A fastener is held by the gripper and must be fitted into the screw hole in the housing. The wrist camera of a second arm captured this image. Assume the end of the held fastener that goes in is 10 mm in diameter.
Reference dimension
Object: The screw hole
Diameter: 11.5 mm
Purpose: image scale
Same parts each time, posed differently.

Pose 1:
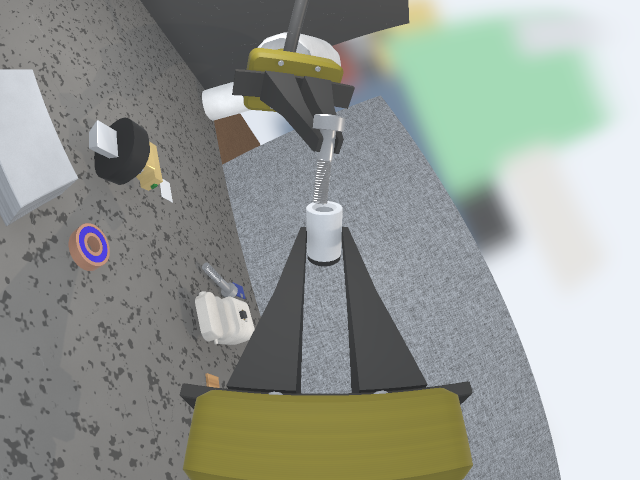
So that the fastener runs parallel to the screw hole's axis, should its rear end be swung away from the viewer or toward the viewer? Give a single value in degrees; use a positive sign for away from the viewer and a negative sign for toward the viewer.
-9
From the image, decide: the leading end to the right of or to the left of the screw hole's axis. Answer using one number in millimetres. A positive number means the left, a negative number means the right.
2.9
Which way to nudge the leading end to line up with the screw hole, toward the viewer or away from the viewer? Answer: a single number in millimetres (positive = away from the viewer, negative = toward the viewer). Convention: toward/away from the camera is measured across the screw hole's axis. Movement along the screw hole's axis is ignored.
-3.3

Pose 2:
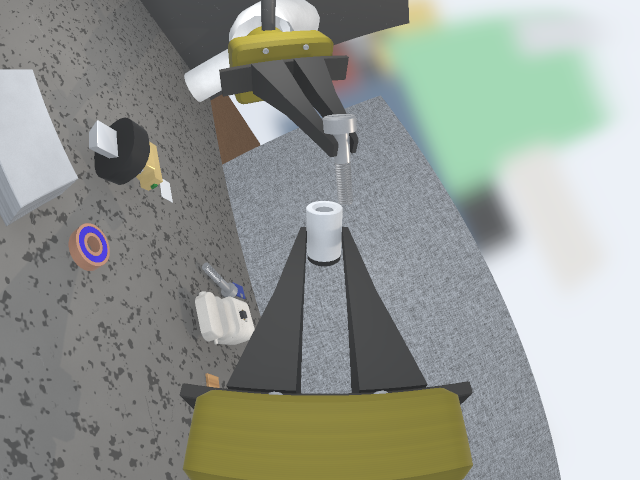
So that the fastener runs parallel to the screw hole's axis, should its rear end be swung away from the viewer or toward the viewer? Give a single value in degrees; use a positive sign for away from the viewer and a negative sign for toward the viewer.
4
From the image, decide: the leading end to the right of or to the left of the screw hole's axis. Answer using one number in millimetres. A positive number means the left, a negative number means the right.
-13.1
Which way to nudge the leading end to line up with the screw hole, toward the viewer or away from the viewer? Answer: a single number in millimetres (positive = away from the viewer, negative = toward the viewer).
-4.5

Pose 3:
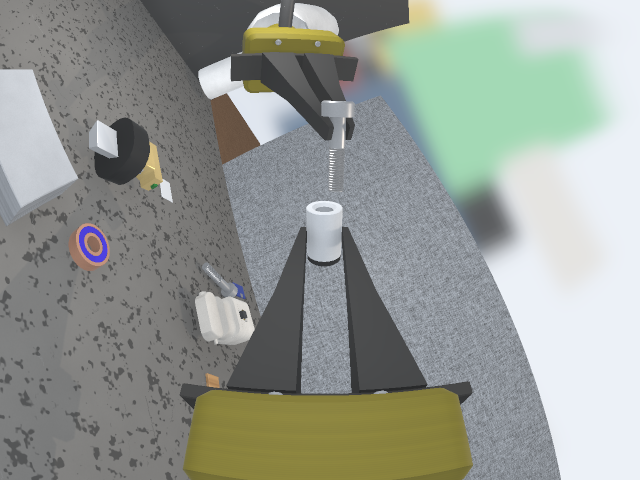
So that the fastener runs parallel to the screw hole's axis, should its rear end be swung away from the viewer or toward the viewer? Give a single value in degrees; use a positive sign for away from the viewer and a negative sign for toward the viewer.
-1
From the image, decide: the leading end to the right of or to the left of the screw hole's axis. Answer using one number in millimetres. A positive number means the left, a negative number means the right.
-6.8
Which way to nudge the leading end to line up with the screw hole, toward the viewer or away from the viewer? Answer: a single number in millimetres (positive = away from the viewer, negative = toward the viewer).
-3.0

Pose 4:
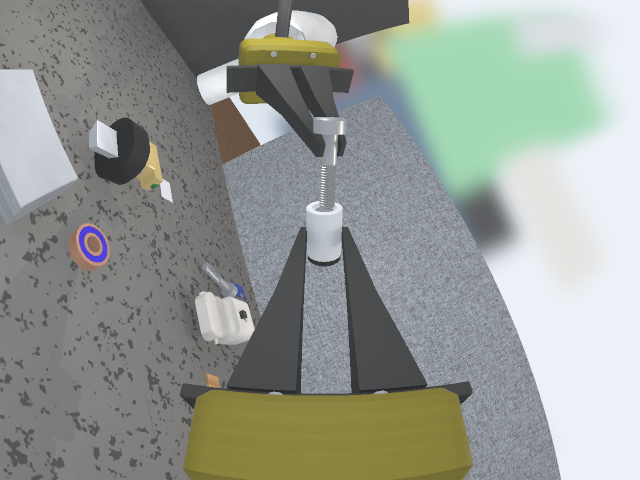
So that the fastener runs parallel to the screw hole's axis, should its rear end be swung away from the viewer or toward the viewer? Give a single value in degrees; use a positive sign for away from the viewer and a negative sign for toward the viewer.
-2
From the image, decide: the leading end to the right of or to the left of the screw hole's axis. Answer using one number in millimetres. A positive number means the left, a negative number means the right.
-1.6
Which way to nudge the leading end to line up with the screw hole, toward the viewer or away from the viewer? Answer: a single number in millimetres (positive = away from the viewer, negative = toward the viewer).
-1.4

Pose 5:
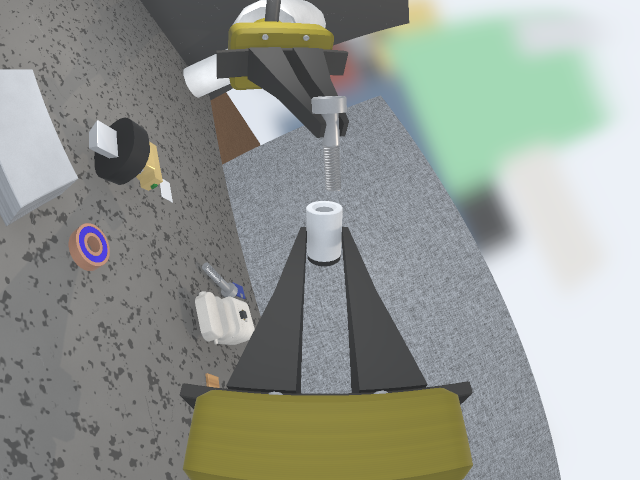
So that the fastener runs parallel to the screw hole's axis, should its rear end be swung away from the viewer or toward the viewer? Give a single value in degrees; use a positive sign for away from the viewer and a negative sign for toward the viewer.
1
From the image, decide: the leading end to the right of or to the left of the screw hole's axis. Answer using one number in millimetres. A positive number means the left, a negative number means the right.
-5.3
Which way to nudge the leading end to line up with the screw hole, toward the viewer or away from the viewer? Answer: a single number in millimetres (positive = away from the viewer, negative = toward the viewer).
3.2

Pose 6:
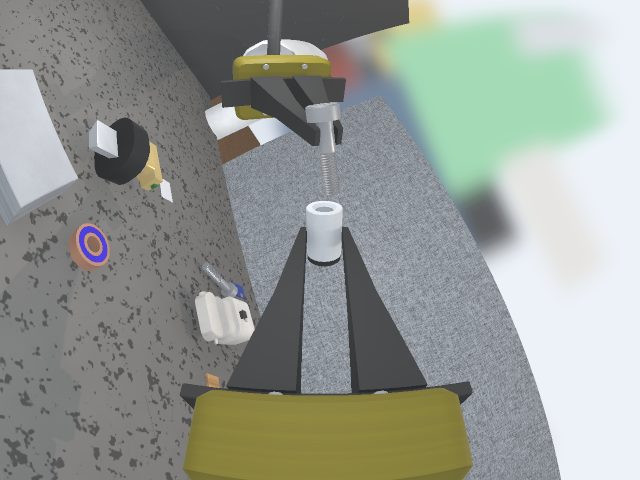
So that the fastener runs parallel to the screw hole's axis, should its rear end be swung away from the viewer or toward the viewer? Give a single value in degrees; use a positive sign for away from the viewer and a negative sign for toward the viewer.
2
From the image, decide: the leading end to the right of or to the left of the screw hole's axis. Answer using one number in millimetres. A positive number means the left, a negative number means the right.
-5.0
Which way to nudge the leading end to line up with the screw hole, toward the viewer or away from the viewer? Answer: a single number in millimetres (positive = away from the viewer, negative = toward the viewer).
-0.5

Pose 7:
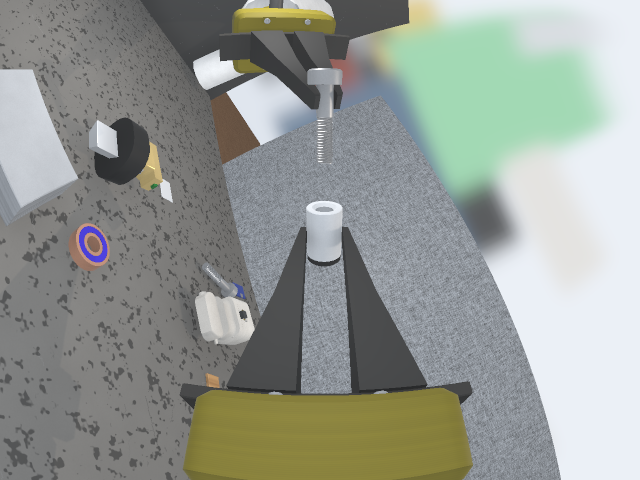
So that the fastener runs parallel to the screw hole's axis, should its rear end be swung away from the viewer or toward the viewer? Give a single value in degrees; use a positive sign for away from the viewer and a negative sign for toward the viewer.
0
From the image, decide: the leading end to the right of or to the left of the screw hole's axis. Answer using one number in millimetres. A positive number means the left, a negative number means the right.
0.0
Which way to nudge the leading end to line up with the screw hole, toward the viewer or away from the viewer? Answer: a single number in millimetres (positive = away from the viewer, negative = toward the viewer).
0.0

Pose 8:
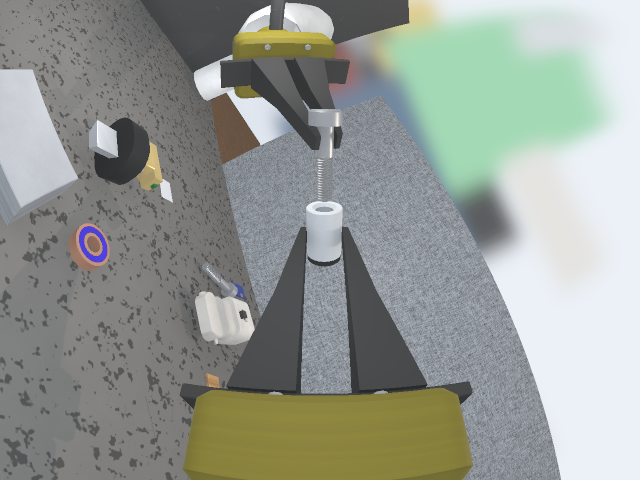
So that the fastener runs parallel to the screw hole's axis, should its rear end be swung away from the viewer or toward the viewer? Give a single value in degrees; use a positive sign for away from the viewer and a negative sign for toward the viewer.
0
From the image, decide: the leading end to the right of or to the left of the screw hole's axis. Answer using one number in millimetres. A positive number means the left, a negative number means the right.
0.0
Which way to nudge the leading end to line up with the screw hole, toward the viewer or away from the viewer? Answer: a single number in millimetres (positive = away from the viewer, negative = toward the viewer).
0.0
